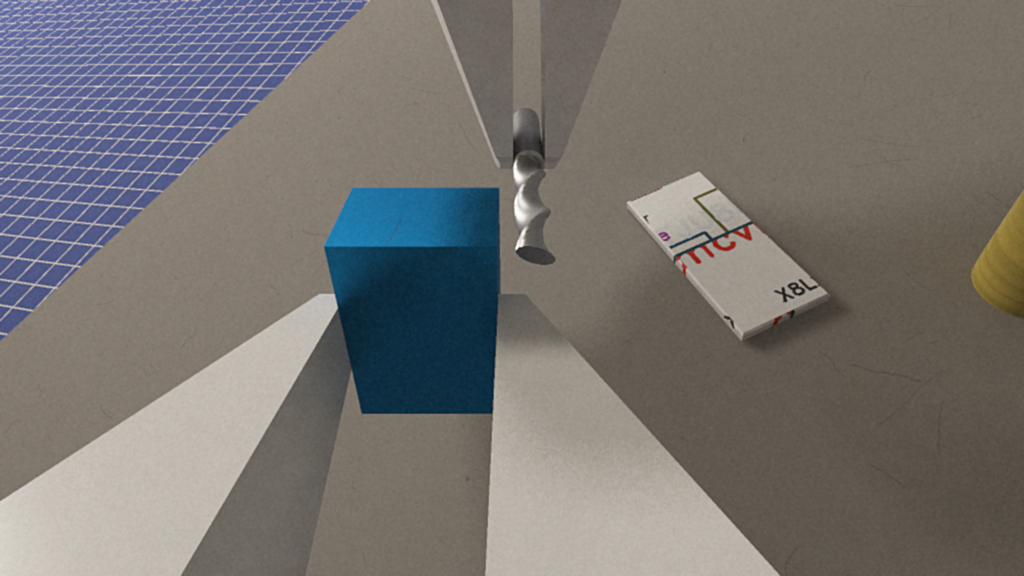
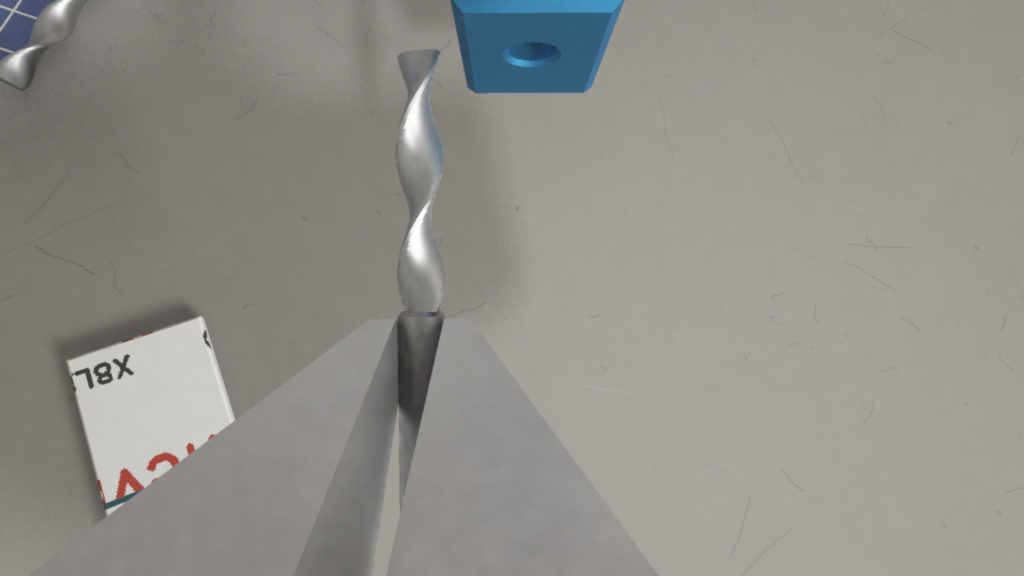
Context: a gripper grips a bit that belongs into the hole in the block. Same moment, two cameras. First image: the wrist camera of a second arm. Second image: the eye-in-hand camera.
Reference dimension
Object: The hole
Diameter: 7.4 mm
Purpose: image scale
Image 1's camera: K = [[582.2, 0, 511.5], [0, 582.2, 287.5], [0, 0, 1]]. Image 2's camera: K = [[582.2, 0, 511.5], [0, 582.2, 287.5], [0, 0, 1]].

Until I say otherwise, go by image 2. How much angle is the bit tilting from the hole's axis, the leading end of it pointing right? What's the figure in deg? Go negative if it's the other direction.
0

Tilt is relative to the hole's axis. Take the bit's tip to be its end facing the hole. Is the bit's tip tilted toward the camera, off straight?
Yes.

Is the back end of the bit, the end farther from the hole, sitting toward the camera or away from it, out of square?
Away from it

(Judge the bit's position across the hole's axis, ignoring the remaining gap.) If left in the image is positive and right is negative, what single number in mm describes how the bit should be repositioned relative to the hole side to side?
-16.9 mm

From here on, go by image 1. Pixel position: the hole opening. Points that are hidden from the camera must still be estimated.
(435, 260)

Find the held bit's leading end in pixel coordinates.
(535, 255)

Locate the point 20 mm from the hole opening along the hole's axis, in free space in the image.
(446, 204)

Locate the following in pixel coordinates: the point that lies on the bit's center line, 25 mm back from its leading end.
(530, 191)

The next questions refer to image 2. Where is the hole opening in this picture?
(531, 55)

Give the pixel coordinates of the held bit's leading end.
(418, 54)

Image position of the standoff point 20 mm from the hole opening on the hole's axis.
(532, 187)

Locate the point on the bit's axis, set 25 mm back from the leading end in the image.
(420, 222)

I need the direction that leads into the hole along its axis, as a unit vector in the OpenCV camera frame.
[0.00, -1.00, 0.02]

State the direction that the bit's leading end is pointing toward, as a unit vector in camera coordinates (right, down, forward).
[-0.01, -1.00, -0.01]

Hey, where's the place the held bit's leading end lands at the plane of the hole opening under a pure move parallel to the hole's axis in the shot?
(418, 52)

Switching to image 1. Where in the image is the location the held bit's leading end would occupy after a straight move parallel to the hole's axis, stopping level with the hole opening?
(535, 256)

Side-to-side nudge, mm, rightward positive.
-16.8 mm

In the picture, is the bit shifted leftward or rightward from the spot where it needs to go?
It's shifted rightward.
